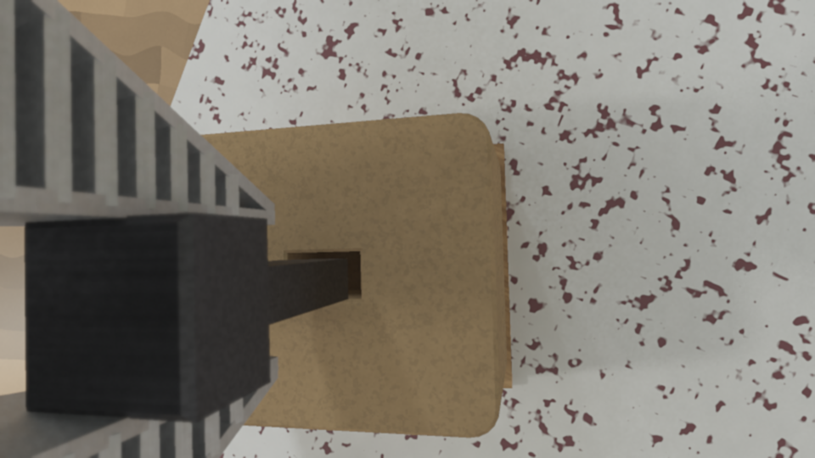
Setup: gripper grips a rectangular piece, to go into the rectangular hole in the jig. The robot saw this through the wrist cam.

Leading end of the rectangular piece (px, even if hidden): [314, 279]
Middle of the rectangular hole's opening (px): [322, 275]
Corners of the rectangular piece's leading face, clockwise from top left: [283, 263], [345, 261], [346, 295], [284, 295]
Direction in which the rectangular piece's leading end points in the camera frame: [0.23, 0.02, 0.97]
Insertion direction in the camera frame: [0.22, 0.03, 0.97]
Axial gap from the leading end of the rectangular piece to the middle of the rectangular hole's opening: 6.2 mm
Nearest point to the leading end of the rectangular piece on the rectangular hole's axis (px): [310, 277]
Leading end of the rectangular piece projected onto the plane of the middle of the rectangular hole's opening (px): [326, 277]

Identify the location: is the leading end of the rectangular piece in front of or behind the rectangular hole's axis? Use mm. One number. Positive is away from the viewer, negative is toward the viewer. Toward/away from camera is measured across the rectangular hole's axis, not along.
-0.7

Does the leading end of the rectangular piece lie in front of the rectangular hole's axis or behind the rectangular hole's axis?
In front

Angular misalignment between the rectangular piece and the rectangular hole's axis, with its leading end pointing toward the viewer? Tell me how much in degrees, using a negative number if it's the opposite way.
+1

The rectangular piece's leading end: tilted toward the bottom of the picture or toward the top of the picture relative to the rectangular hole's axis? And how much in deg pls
0°
